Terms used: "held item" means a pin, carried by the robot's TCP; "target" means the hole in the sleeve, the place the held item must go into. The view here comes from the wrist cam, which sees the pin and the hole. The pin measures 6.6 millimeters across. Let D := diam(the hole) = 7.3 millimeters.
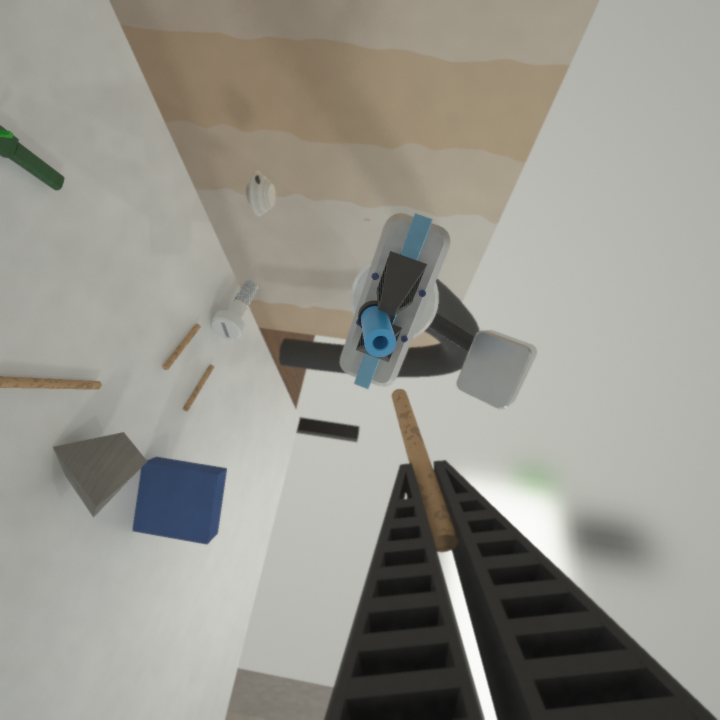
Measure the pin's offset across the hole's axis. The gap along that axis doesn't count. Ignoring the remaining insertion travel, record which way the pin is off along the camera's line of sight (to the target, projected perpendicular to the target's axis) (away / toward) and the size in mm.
Away, 12.6 mm

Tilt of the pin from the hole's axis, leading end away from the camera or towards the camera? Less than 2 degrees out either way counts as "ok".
away

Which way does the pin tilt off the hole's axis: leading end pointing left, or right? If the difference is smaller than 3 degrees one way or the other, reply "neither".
neither

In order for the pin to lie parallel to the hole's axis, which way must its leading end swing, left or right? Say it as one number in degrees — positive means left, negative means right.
-1.0

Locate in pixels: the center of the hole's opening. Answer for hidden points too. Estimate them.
(380, 343)

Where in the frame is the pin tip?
(399, 395)

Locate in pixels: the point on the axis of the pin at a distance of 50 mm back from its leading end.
(427, 488)

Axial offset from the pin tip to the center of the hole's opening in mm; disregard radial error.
26.0 mm

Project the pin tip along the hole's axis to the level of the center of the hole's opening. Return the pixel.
(390, 364)

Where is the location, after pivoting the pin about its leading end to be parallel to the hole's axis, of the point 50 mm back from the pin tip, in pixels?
(426, 496)
